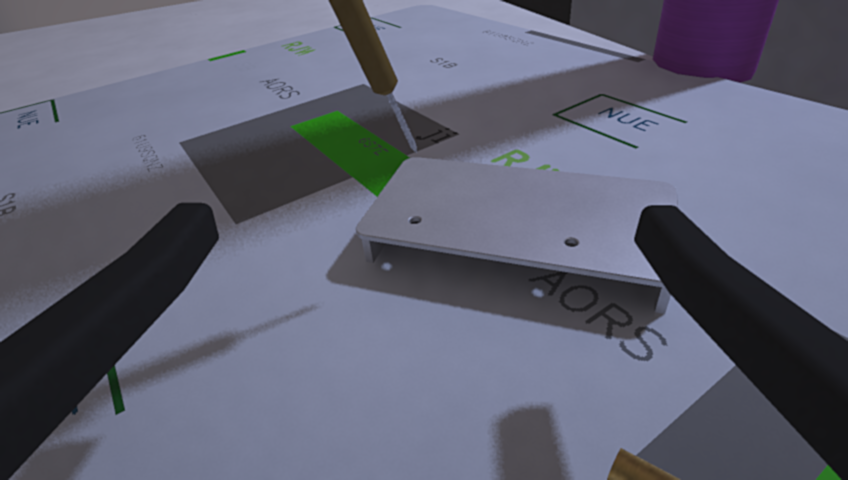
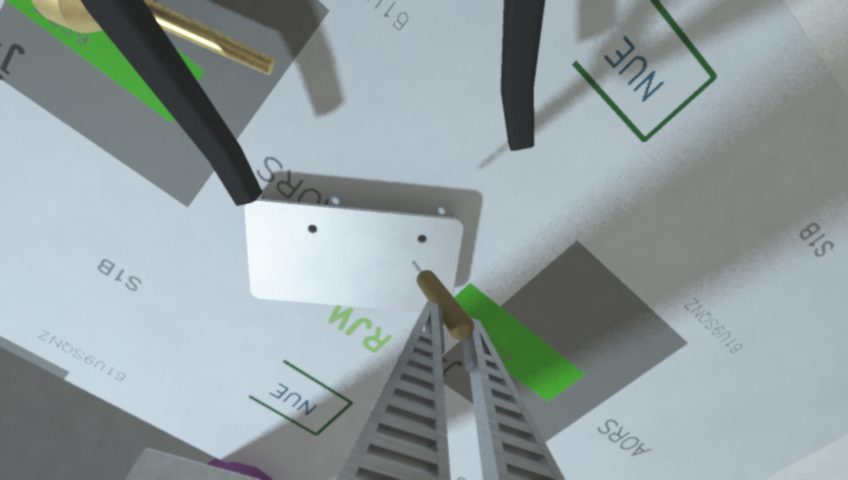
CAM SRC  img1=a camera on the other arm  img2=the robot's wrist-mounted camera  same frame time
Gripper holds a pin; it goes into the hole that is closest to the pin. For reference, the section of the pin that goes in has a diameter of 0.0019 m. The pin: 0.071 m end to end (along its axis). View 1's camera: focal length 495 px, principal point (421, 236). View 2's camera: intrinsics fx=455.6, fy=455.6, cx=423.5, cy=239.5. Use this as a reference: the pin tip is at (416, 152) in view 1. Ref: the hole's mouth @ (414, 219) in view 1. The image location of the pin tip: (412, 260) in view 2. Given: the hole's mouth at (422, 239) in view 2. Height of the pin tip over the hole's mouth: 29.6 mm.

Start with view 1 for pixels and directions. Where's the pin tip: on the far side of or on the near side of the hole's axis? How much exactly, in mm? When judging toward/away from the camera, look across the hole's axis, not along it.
near side, 5.0 mm

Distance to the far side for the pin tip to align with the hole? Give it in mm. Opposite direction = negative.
5.0
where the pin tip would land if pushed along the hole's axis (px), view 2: (413, 232)
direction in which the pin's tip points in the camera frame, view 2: [-0.24, -0.25, 0.94]
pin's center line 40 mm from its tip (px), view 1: (362, 36)

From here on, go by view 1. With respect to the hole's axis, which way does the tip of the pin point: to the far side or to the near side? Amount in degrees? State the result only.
far side, 7°

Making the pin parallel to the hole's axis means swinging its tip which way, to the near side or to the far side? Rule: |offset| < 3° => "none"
near side
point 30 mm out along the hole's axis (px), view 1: (406, 145)
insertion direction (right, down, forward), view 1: [0.08, 0.79, 0.61]
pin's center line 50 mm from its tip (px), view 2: (444, 303)

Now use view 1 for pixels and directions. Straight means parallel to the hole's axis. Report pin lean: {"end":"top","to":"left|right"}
{"end":"top","to":"left"}
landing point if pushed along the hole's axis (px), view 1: (423, 227)
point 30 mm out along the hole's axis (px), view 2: (422, 268)
